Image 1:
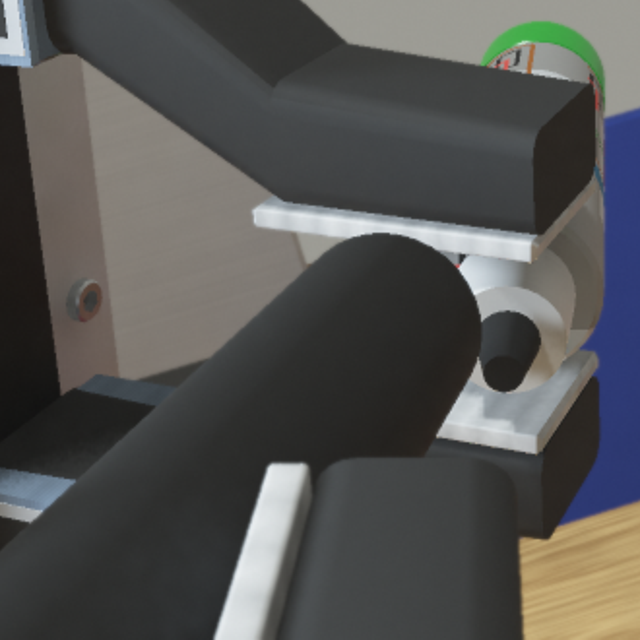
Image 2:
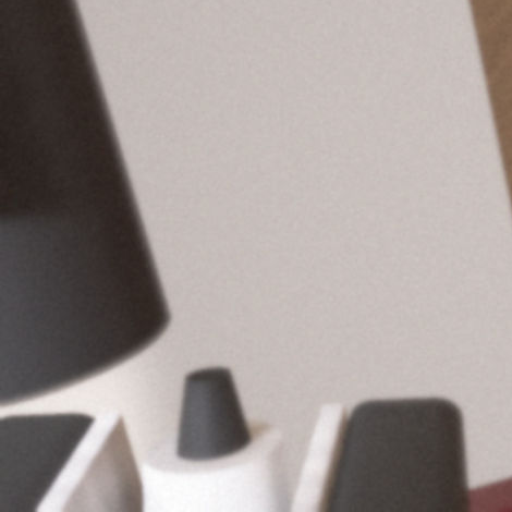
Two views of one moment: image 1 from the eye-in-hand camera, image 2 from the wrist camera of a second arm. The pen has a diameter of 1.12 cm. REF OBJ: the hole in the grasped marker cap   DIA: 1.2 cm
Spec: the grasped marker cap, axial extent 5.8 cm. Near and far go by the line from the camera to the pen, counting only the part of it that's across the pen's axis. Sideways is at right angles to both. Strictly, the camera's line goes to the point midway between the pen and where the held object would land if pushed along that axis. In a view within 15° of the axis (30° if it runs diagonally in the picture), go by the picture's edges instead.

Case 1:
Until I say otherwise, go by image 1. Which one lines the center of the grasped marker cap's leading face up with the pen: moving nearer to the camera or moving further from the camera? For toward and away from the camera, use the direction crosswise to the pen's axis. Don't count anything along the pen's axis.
Further

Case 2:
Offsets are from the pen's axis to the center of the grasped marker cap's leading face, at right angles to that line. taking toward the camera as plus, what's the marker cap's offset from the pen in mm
+5 mm

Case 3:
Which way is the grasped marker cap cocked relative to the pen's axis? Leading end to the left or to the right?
Right

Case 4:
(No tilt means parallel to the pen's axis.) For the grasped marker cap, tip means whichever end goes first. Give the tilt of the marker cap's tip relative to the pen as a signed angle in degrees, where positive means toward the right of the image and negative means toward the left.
+8.7°

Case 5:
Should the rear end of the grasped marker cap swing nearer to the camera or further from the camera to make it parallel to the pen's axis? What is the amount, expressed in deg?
Further, 6.1°

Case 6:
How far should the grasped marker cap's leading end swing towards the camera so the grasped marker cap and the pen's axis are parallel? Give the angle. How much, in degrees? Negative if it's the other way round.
6.1
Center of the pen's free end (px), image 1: x=503, y=373
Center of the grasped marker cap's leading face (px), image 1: x=387, y=325
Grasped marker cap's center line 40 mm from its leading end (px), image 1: x=177, y=588
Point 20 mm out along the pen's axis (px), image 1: x=484, y=518
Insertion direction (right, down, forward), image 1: [0.02, -0.29, 0.96]
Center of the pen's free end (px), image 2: x=208, y=374
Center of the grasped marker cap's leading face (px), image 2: x=54, y=355
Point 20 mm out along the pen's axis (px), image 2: x=185, y=113
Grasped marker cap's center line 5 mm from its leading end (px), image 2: x=30, y=285
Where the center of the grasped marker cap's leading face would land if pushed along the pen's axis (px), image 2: x=61, y=421
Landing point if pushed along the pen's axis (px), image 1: x=395, y=299

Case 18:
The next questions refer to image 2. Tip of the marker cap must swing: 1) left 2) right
1

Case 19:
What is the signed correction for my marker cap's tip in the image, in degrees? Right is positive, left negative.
-10.1°

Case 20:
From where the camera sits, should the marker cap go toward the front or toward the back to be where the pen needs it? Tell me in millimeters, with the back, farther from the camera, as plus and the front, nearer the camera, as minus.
+5 mm

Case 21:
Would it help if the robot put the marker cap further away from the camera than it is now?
Yes
